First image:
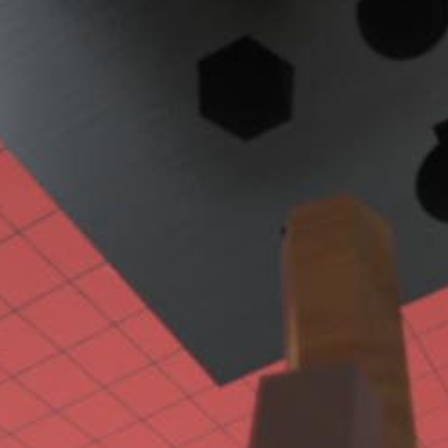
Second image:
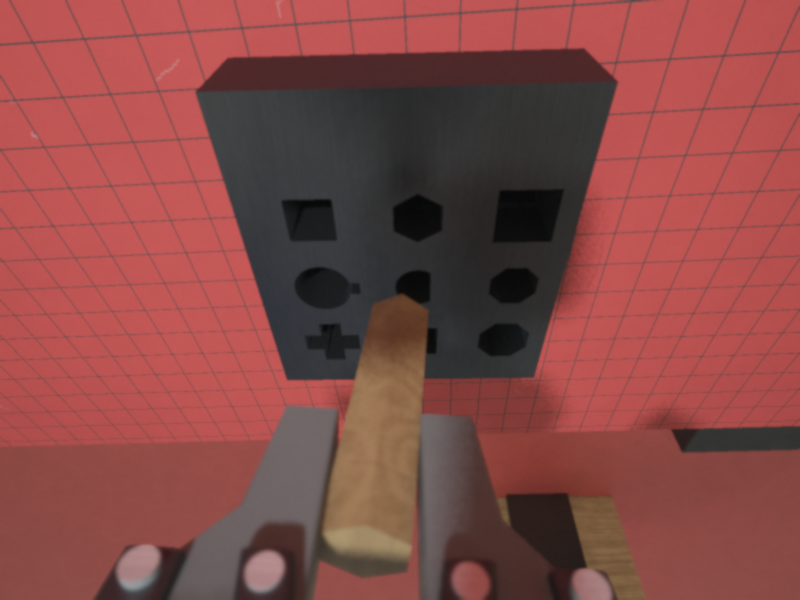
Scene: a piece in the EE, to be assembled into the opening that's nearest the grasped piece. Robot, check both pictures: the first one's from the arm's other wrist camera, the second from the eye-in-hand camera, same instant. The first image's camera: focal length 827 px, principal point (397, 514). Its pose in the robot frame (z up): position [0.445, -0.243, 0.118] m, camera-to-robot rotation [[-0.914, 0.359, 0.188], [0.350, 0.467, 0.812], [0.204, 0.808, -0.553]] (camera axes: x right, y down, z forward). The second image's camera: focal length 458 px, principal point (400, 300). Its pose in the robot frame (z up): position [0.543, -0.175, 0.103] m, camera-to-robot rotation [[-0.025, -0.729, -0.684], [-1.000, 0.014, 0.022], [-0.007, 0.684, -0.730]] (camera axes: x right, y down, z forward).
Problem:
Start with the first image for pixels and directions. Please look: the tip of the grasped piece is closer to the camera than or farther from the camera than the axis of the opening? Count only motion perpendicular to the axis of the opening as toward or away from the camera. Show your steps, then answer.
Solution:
The first image: tip at (335, 237), opening at (246, 91)
The second image: tip at (399, 319), opening at (417, 219)
Let g be the gap along the axis, d the offset away from the first image's camera, and s the offset to the right in the first image
s ≈ 7.9 mm
In the first image it looks 19.3 mm out along the axis: 0.47 g + 0.88 d - 0.05 s = 19.3
In the second image it looks 24.8 mm out along the axis: 0.55 g - 0.25 d + 0.8 s = 24.8
Solving: g = 35.2 mm, d = 3.6 mm
Final answer: Farther
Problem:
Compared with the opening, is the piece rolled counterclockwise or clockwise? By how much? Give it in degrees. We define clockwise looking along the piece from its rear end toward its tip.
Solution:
Clockwise, 6°
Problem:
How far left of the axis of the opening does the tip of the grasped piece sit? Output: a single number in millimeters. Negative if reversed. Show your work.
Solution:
Tip at (335, 237), opening at (246, 91)
Gap along the axis ≈ 35.4 mm
Pushed straight in, it lands at (299, 101)
Its miss has a component of 49.4 px right
Scale that way ≈ 6.28 px/mm
Offset = 49.4 / 6.28 = 7.9 mm
Final answer: -7.9
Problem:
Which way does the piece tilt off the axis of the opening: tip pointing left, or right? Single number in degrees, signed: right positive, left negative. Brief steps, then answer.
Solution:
Tip at (335, 237)
10 mm back along its center line: (339, 293)
If it were straight, that would be at (347, 285)
The difference has a component of 9.4 px left
At about 7.6 px/mm, that's 9.4 / 7.6 = 1.2 mm
Its rear end leans asin(1.2 / 10) = 7° that way, so its tip points right
Final answer: 7
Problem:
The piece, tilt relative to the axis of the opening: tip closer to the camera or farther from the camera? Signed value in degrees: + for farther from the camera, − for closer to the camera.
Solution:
-7
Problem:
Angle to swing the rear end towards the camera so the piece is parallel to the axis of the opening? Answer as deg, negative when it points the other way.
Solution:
7
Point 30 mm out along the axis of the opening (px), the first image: (269, 205)
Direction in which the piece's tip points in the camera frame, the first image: [-0.09, -0.89, 0.45]
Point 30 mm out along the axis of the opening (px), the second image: (420, 285)
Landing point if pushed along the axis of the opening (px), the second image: (400, 237)
